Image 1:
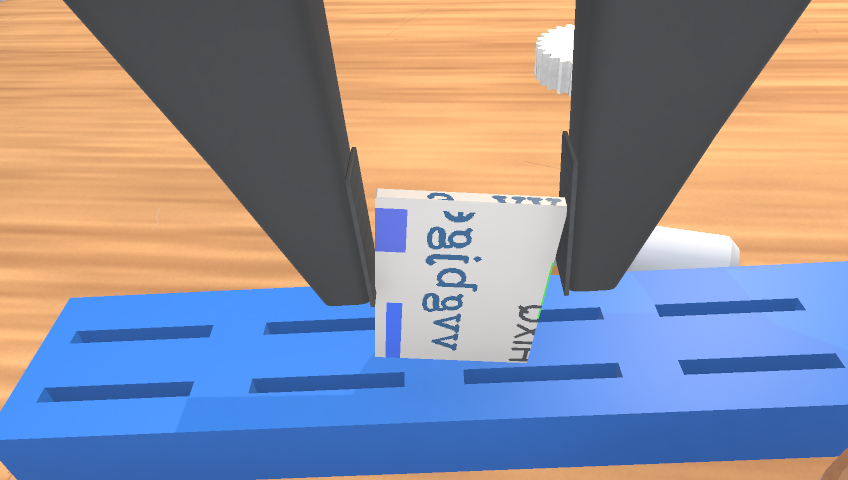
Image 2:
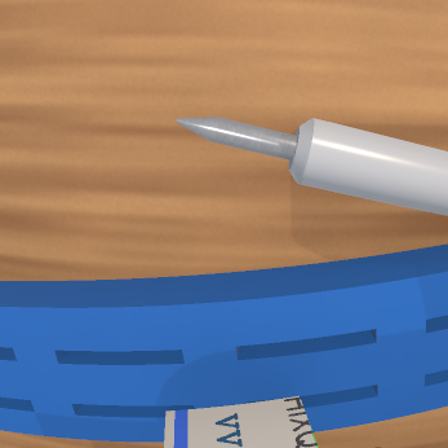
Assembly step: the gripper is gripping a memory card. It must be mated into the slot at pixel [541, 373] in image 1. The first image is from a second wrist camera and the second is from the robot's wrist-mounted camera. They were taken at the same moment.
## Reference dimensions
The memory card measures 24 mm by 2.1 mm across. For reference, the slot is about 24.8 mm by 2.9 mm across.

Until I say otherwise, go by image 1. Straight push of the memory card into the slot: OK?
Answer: Not yet. Tilt the memory card's rear end 6° left and 2° to the far side, pivoting on its leading end. Move the memory card 14 mm right. Then slide it straight in.

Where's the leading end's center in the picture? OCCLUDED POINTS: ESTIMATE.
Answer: [450, 355]

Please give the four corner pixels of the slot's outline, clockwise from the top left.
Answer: [463, 369], [618, 362], [623, 377], [464, 384]

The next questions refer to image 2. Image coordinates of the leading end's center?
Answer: [233, 408]

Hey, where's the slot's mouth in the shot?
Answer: [312, 400]

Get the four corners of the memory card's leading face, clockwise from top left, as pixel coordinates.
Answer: [165, 410], [299, 395], [299, 403], [168, 418]

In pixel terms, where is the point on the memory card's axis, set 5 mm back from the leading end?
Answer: [236, 426]

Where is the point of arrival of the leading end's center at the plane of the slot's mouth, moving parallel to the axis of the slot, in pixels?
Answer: [233, 399]

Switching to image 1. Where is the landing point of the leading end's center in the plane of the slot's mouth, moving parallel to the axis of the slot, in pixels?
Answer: [451, 366]

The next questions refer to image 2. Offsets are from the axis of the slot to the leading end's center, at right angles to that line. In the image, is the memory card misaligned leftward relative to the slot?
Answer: Yes

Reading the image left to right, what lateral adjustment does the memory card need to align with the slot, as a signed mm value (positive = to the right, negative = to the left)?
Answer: +14 mm

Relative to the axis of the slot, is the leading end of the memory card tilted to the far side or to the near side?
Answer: Near side
